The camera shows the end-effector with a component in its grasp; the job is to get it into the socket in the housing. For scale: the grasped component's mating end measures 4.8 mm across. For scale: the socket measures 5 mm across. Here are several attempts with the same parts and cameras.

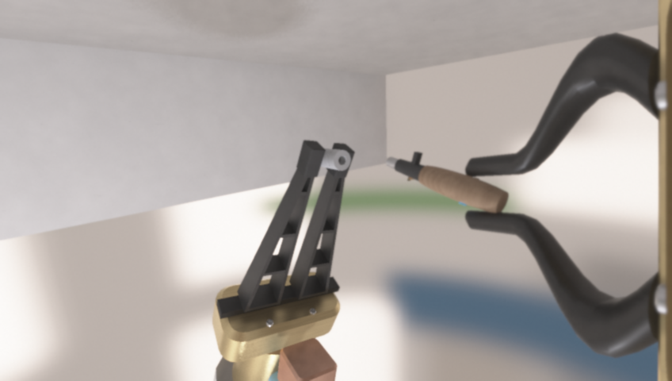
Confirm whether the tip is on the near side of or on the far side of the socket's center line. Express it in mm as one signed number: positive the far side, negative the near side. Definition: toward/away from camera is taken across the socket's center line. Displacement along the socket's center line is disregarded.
-1.7

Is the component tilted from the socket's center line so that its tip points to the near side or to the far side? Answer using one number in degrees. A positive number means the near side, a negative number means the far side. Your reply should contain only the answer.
8

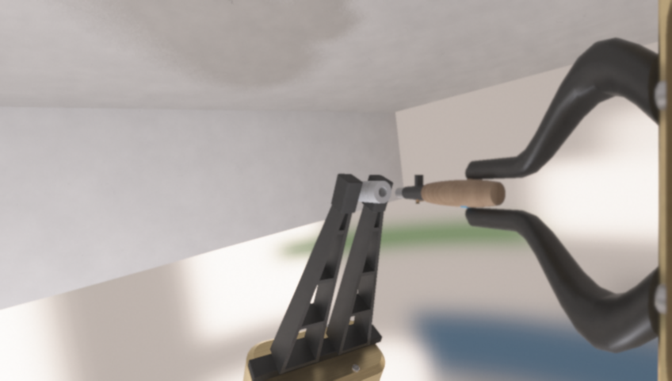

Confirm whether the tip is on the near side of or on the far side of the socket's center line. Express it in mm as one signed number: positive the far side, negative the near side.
0.0

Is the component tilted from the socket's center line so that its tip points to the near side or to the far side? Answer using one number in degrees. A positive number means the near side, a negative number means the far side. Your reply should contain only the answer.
-4

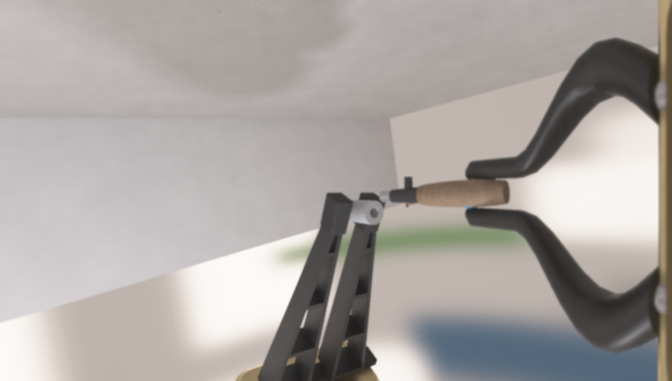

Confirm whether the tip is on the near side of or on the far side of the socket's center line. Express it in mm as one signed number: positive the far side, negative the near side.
-2.8

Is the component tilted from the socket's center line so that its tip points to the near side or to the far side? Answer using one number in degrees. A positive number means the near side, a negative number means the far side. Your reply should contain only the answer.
13

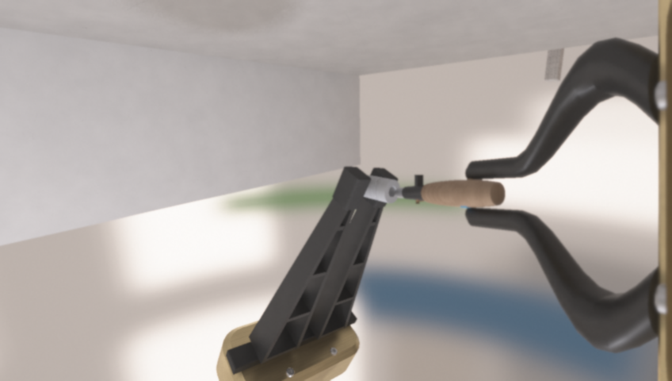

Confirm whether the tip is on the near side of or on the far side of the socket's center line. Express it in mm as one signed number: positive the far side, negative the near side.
1.1

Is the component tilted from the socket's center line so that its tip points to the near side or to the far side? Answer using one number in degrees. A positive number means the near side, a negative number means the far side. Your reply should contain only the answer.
-15

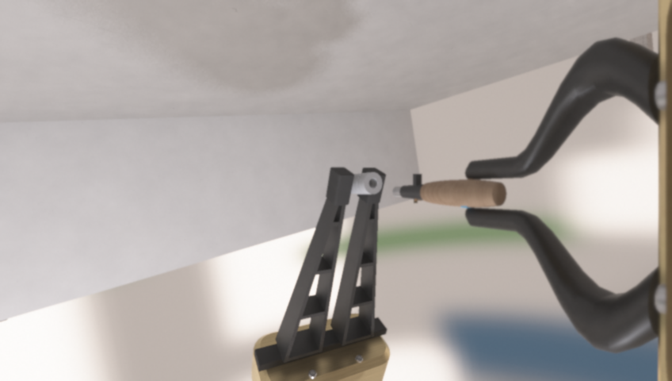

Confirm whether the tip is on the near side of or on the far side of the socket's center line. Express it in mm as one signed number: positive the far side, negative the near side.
0.9

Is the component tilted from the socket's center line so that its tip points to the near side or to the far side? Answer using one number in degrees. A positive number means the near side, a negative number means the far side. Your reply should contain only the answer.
3

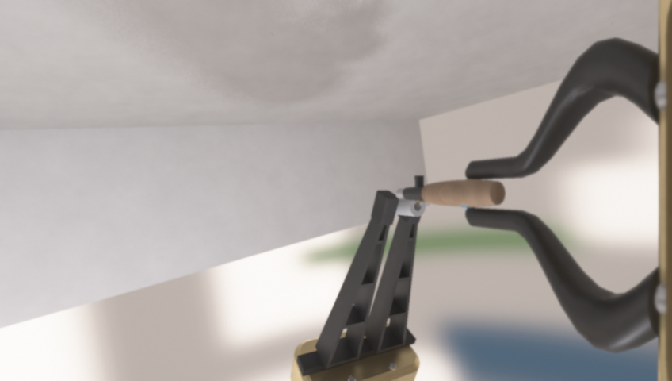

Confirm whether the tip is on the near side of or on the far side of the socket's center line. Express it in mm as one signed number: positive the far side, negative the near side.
-28.6

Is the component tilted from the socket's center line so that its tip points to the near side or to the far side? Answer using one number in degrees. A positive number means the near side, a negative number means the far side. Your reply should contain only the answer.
0

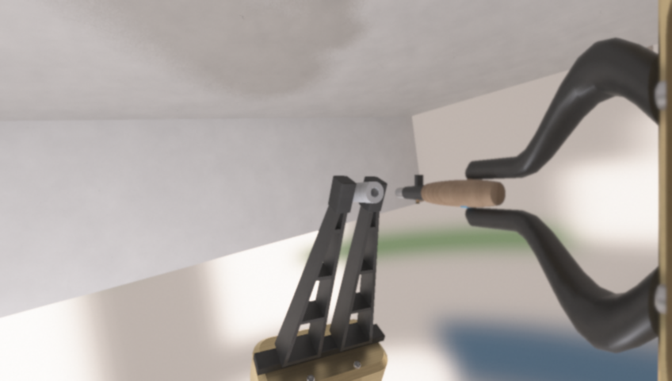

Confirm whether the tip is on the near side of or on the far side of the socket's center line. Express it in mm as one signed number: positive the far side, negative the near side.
0.0

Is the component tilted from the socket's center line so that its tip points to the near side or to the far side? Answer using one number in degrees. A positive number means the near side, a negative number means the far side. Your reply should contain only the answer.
0

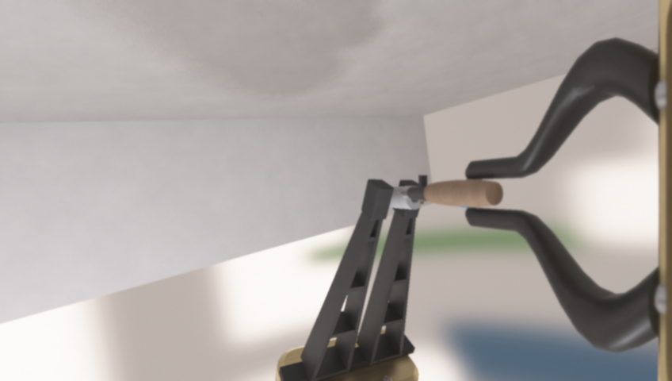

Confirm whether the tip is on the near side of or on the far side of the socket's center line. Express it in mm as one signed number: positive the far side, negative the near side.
-6.3

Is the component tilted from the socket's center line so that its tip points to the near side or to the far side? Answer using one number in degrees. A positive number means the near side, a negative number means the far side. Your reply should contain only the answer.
-5
